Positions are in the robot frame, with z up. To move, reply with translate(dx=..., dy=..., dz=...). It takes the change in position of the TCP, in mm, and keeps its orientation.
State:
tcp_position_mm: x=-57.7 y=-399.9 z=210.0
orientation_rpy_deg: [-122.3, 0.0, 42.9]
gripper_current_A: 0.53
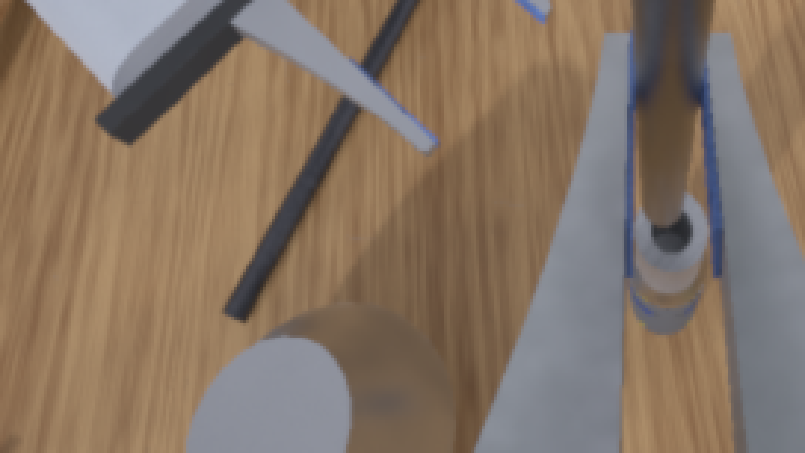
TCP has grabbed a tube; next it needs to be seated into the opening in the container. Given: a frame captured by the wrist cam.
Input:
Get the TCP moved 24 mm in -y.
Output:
translate(dx=0.0, dy=-24.0, dz=0.0)
